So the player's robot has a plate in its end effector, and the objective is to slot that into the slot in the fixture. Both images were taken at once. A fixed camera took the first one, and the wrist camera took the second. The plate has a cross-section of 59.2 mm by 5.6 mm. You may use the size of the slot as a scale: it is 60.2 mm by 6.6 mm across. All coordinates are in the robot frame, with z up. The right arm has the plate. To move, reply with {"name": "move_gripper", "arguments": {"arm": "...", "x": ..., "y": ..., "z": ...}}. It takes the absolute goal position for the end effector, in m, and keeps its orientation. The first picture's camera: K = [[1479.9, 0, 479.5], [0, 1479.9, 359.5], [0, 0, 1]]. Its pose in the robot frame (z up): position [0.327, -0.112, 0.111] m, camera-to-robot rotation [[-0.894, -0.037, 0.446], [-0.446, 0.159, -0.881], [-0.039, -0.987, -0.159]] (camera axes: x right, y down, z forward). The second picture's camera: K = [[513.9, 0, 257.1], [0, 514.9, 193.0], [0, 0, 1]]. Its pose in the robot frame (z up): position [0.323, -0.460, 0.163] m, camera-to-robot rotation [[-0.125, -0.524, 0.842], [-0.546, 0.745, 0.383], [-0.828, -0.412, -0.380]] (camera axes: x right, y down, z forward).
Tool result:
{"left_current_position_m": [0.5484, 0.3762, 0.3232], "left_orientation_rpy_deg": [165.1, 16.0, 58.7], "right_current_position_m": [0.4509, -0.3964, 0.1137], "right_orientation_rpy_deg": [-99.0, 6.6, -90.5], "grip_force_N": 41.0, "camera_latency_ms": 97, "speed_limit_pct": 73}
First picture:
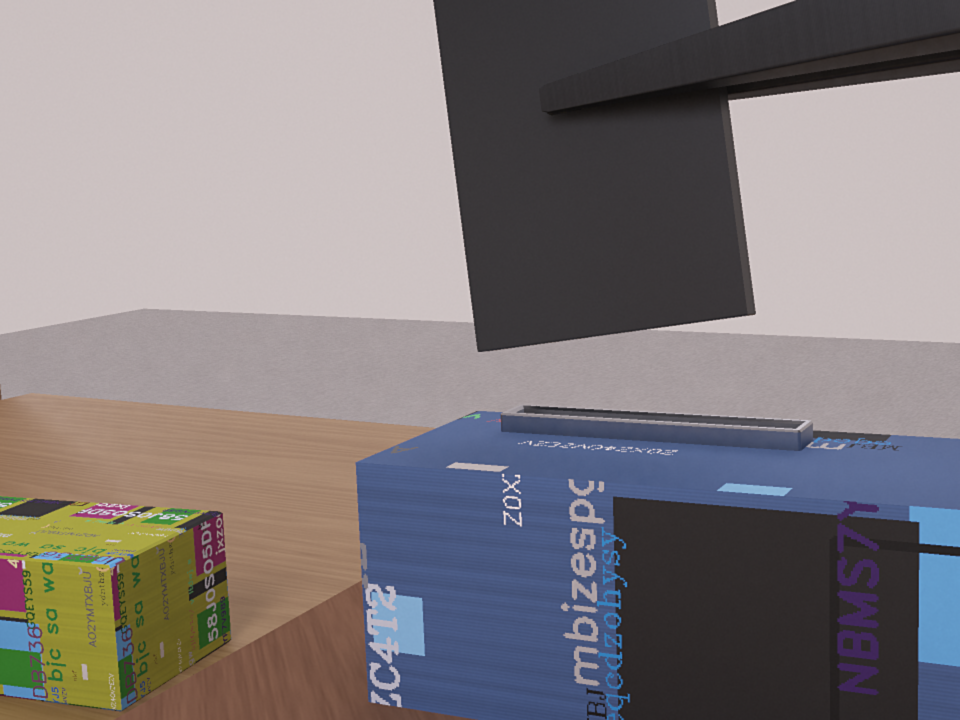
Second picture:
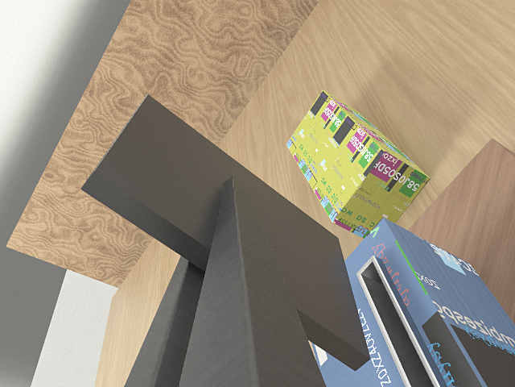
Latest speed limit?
73%

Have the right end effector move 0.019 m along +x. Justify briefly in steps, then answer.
Now at [0.4509, -0.3964, 0.1137]
Move by [0.0190, 0.0000, 0.0000]
x: 0.4509 + 0.0190 = 0.4699
y: -0.3964 + 0.0000 = -0.3964
z: 0.1137 + 0.0000 = 0.1137
Answer: {"name": "move_gripper", "arguments": {"arm": "right", "x": 0.4699, "y": -0.3964, "z": 0.1137}}
